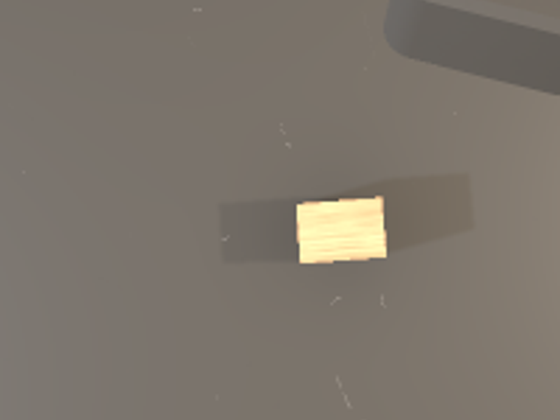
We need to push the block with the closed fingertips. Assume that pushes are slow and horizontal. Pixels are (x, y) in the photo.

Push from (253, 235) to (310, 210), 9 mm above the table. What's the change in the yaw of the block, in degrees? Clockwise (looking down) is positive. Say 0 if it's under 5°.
45
